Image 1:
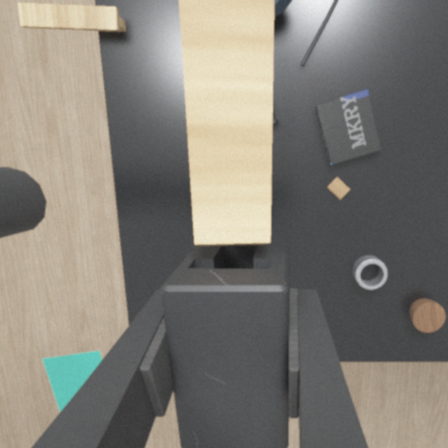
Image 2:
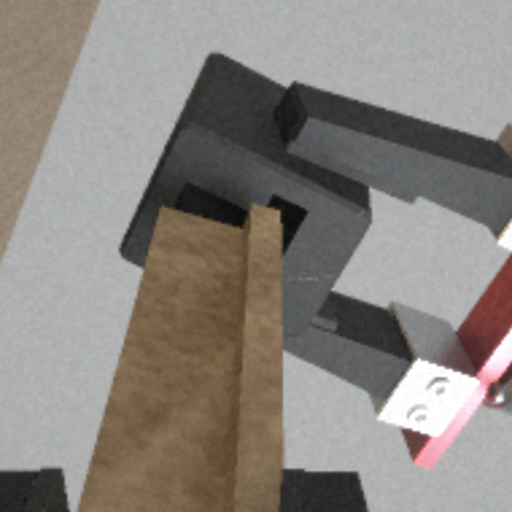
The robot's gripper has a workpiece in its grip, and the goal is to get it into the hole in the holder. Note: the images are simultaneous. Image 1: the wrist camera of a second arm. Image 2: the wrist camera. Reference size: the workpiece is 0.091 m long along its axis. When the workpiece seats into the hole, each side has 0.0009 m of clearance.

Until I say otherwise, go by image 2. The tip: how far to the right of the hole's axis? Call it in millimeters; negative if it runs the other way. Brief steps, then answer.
Tip at (210, 243), hole at (228, 233)
Gap along the axis ≈ 5.2 mm
Pushed straight in, it lands at (213, 231)
Its miss has a component of 14.7 px to the left
Scale that way ≈ 5.8 px/mm
Offset = 14.7 / 5.8 = 2.5 mm
So: -2.5

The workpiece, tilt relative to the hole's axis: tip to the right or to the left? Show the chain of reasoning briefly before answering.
Tip at (210, 243)
50 mm back along its center line: (186, 411)
If it were straight, that would be at (165, 415)
The difference has a component of 19.0 px to the right
At about 8.18 px/mm, that's 19.0 / 8.18 = 2.3 mm
Its back end leans asin(2.3 / 50) = 3° that way, so its tip points to the left
So: left

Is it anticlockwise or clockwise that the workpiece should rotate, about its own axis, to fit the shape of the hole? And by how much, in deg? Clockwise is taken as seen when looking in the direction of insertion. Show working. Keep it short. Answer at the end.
Across its tip, its midline runs from (159, 229) to (260, 257)
Matched to the hole, that would run from (162, 222) to (256, 264)
So it's rolled about 10° anticlockwise
So: clockwise, 10 degrees

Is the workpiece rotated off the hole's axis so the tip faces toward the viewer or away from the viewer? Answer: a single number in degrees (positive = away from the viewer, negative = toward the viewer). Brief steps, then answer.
If it were straight, the workpiece would be seen about 26° from end-on
It's seen about 25° from end-on
Its back end leans 26 - 25 = 1° toward the viewer, so its tip points away from the viewer
So: 1
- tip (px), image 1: (232, 234)
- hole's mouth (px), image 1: (235, 254)
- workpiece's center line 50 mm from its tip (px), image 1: (227, 29)
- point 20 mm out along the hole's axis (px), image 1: (231, 182)
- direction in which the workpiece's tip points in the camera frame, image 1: [-0.03, 0.94, 0.34]
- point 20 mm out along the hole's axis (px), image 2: (216, 286)
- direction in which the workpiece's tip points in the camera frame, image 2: [-0.04, -0.49, 0.87]
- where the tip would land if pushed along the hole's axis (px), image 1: (233, 251)

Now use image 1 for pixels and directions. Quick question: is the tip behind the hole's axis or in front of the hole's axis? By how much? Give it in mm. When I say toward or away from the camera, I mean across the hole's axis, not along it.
behind, 2.5 mm

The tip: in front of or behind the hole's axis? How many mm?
behind, 2.5 mm

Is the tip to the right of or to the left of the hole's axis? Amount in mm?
left, 0.4 mm
